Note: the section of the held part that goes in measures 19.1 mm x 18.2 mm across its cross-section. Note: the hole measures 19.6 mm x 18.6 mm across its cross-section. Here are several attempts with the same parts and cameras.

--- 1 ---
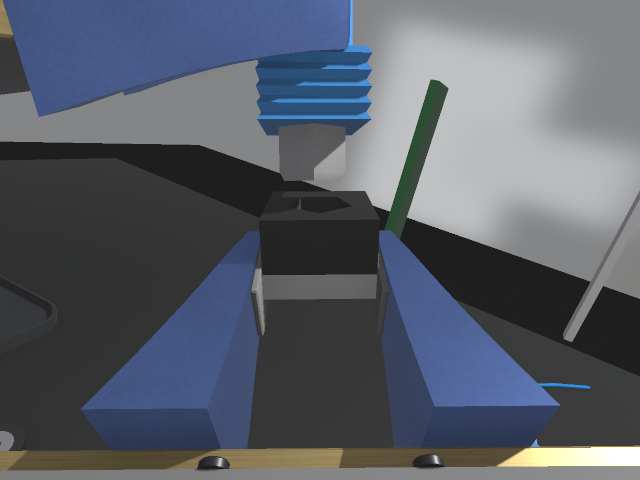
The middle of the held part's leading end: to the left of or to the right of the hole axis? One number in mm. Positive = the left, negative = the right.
2

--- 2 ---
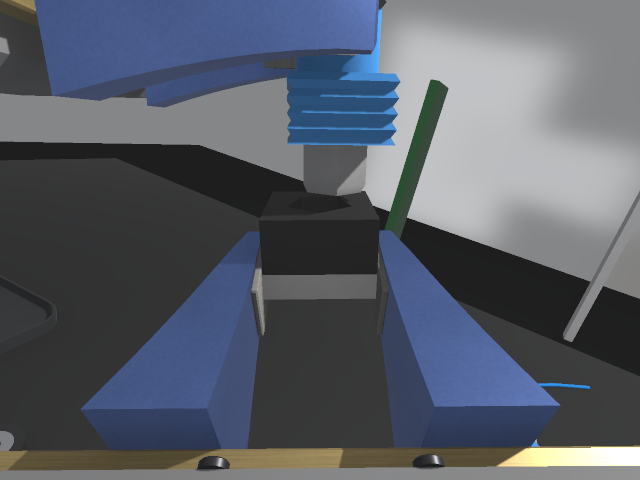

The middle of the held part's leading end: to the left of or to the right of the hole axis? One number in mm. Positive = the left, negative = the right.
-4

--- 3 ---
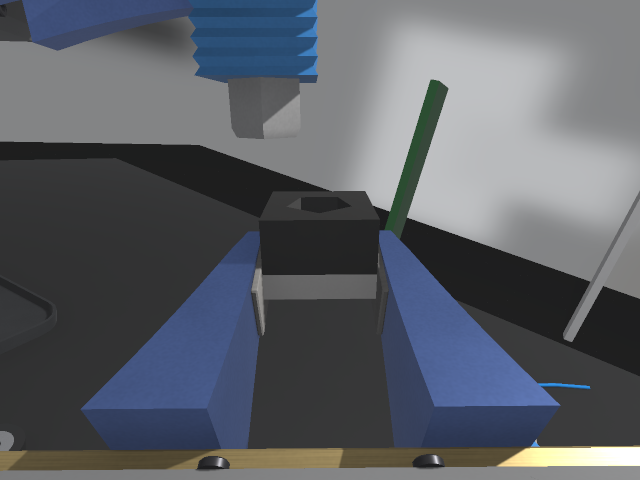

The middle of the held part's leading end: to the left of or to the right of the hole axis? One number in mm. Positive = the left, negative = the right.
15

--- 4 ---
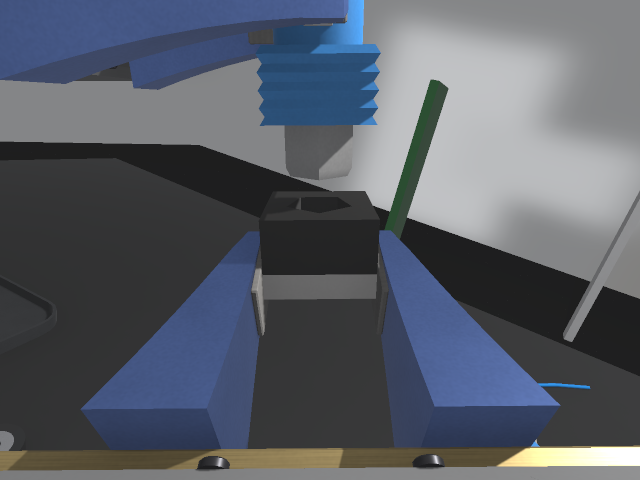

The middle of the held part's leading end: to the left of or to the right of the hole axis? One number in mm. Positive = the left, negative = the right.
0

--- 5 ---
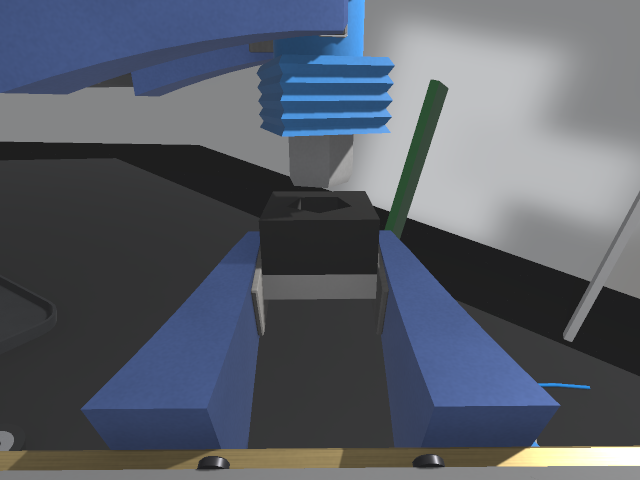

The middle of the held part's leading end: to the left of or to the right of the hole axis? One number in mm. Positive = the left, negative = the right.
0

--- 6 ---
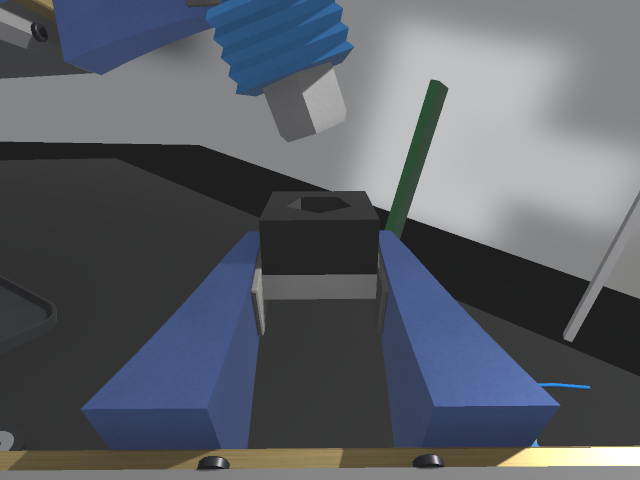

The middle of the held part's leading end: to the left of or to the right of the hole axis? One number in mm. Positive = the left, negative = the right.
1

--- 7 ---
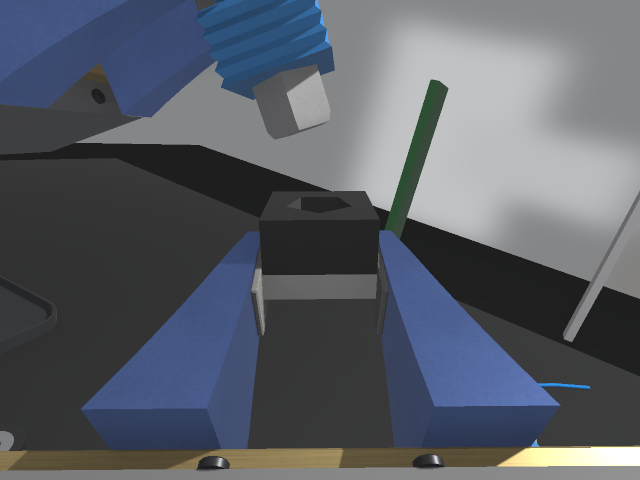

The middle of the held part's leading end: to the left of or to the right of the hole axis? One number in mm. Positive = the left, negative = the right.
5

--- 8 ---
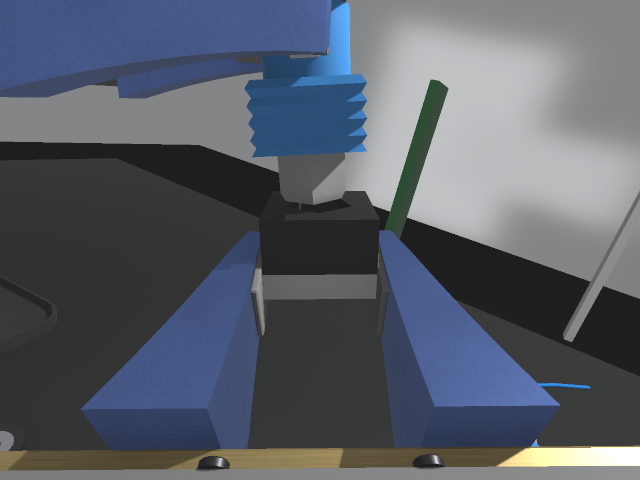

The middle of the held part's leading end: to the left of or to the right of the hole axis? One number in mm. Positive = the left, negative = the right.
2
